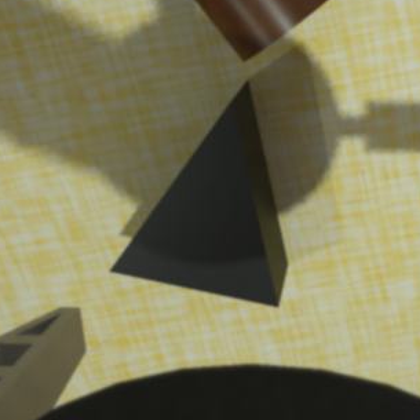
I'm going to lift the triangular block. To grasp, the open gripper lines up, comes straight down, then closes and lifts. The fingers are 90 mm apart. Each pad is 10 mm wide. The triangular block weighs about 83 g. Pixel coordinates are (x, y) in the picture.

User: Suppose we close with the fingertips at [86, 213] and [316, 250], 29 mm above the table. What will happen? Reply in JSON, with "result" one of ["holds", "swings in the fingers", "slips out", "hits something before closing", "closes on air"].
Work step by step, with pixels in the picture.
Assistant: Way in: clear.
The fingers overlap it by 5 mm from their tips.
Width at the pads: 52 mm
Once gripped, the pads press on it about 25° from head-on.
Weight: about 83 g
Center of mass: [216, 211], 4 mm horizontally from the middle of where it's gripped
The pads can hold that.
Answer: {"result": "holds"}
